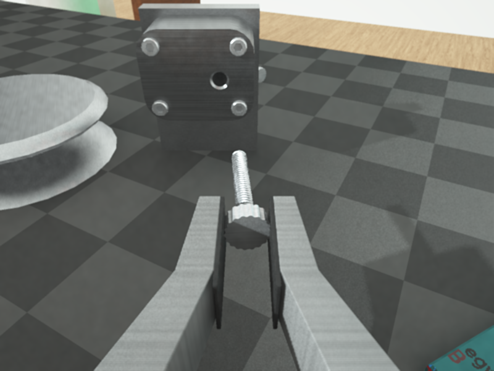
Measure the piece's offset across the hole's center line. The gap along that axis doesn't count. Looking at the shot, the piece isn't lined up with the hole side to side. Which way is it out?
Right
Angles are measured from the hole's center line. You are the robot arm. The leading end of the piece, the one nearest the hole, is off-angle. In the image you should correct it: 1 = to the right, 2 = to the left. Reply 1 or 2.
1
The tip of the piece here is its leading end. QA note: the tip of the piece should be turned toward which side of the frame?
Right
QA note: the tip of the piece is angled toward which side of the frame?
Left
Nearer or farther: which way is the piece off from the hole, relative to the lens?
Farther
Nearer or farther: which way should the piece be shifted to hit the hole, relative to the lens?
Nearer
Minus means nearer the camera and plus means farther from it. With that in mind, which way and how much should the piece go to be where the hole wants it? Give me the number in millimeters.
-2.6 mm
